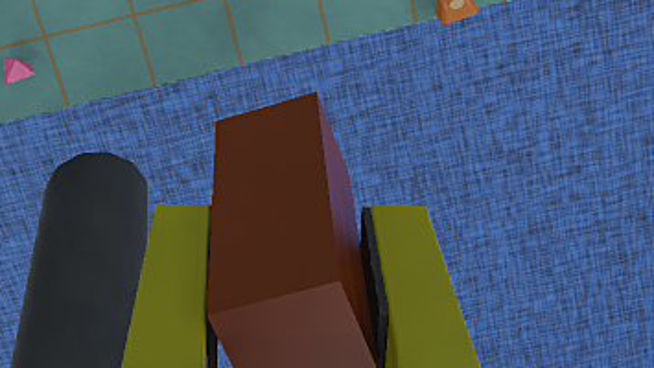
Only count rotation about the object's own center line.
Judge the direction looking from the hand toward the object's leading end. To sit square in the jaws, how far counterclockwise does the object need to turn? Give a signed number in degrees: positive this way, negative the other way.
-20
